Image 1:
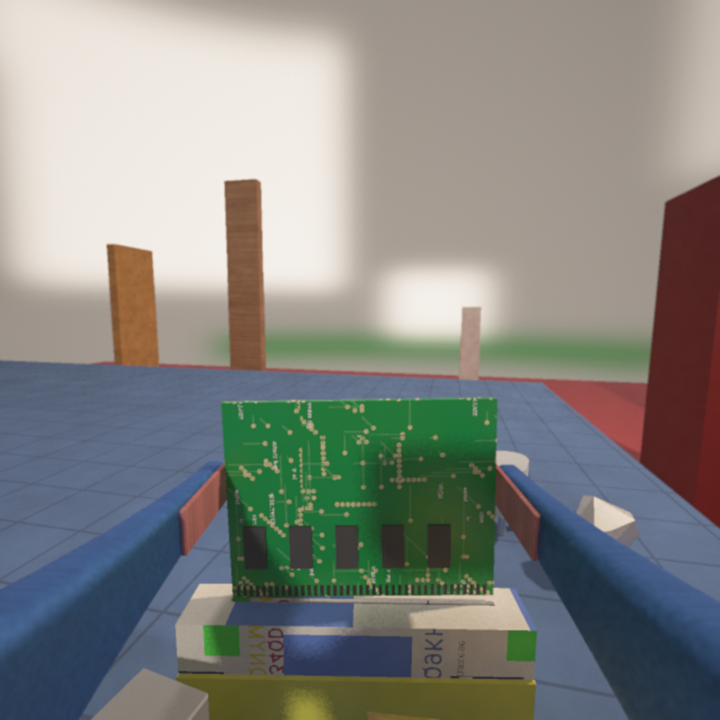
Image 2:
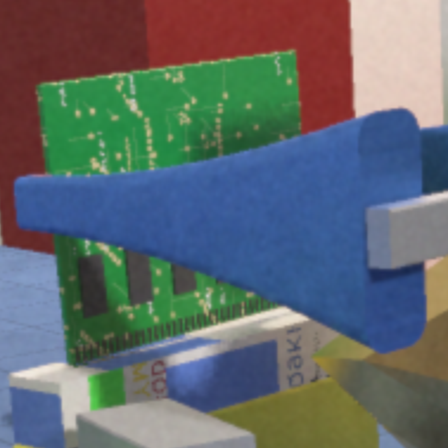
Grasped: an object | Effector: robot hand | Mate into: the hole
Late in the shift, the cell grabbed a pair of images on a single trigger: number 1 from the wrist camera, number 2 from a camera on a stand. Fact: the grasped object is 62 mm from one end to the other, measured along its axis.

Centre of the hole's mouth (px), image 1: [362, 601]
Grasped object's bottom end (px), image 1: [362, 595]
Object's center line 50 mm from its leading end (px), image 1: [359, 439]
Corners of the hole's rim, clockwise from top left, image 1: [237, 597], [488, 601], [490, 605], [235, 601]
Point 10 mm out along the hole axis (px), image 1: [362, 571]
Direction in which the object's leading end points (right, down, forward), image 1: [0.02, 0.99, 0.12]
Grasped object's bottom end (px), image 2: [198, 329]
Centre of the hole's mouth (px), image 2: [202, 334]
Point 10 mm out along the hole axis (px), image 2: [200, 293]
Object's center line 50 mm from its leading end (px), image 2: [179, 118]
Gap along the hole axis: 1 mm
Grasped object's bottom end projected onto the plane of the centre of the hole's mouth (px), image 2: [198, 334]
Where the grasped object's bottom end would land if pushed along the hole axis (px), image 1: [362, 598]

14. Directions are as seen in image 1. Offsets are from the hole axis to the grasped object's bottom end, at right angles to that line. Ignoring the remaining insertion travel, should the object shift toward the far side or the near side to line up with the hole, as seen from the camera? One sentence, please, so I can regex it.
It should shift toward the near side.

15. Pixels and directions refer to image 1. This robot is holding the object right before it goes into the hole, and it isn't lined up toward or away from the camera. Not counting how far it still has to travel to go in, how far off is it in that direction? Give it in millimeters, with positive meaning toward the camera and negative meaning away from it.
-1 mm

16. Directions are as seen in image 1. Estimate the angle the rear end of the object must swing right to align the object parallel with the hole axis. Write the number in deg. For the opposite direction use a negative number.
1

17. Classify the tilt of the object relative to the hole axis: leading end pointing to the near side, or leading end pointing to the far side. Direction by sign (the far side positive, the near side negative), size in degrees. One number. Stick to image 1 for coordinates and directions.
-1

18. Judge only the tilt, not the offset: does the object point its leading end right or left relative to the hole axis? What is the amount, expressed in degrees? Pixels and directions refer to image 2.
Right, 1°
